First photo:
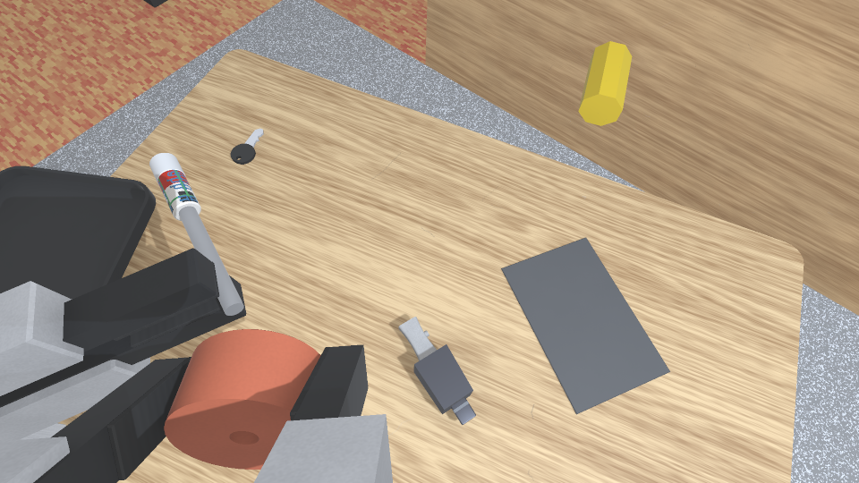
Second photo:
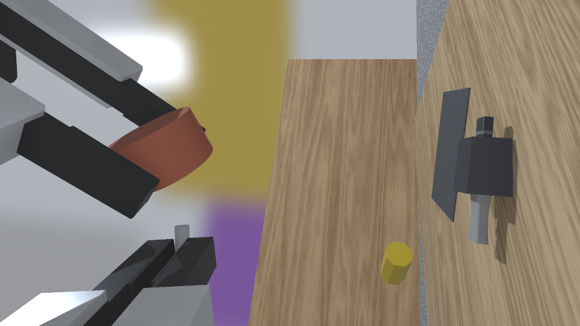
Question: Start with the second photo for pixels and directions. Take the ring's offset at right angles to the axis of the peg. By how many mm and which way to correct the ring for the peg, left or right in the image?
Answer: 3 mm right

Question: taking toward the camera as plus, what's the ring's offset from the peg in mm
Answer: -2 mm

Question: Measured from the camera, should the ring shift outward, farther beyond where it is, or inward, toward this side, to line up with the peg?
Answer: Inward

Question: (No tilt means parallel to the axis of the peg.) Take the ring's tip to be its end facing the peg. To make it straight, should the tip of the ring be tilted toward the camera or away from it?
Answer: The tip should be tilted 20° toward the camera.

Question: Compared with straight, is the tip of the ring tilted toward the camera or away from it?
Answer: The tip is tilted 20° away from the camera.

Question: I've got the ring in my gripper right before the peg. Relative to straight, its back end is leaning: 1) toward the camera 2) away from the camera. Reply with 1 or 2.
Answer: 1

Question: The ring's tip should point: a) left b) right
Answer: a

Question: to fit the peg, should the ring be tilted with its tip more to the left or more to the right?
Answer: left

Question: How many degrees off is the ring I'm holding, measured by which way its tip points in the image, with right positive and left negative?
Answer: 29°
